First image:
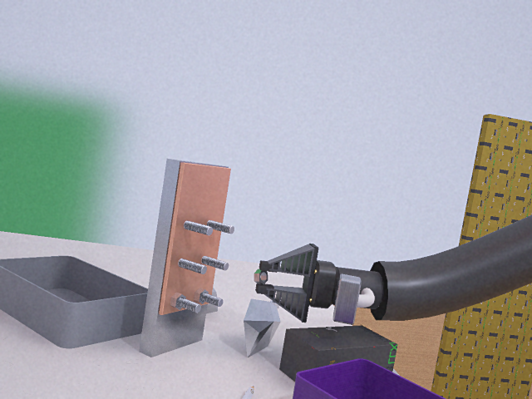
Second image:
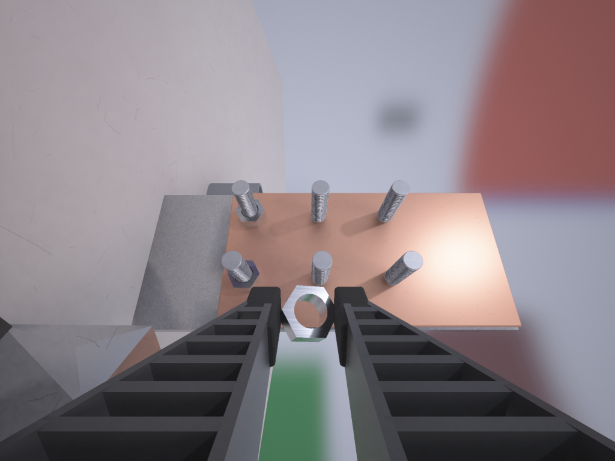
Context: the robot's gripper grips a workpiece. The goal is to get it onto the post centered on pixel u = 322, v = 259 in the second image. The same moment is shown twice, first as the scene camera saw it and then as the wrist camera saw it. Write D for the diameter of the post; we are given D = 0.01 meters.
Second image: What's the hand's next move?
Swing the workpiece's rear end 15° left and 7° down in the image, pivoting on its leading end. Move the workpiece 8 mm right and 29 mm up in the image. Then push it straight on.
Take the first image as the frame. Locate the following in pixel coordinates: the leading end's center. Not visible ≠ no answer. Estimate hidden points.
[258, 276]
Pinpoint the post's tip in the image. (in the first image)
[226, 266]
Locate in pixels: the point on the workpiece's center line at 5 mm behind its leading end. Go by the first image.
[261, 276]
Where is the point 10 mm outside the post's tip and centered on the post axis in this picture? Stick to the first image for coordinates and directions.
[233, 268]
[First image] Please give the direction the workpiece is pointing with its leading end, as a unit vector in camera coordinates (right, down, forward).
[-0.77, 0.09, 0.63]
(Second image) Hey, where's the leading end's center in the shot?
[304, 316]
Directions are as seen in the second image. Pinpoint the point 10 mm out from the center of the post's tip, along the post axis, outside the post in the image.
[323, 253]
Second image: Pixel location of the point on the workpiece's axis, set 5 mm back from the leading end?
[308, 313]
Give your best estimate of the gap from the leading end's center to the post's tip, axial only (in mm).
27
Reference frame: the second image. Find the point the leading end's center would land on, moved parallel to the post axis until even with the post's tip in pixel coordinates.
[304, 323]
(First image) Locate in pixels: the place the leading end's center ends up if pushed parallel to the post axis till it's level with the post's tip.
[239, 271]
